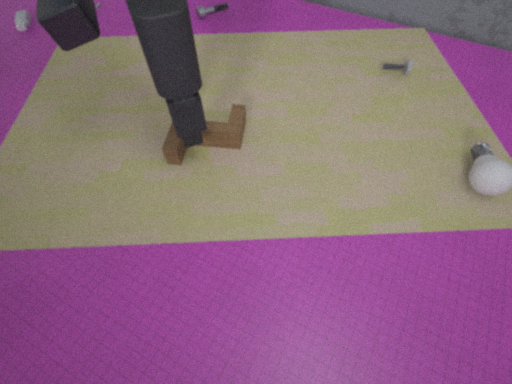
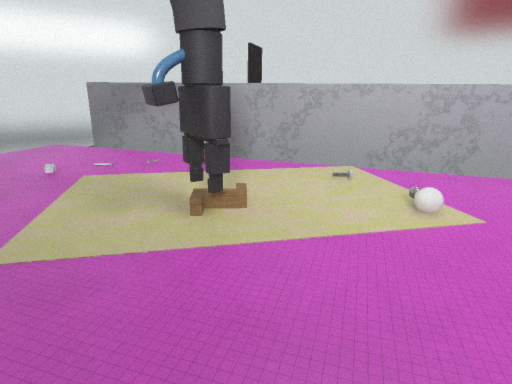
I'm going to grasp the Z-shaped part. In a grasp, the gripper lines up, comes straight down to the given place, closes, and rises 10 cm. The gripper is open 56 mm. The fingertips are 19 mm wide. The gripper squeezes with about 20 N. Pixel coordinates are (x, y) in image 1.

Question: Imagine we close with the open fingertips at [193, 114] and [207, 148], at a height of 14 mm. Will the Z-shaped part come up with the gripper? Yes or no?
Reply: Yes
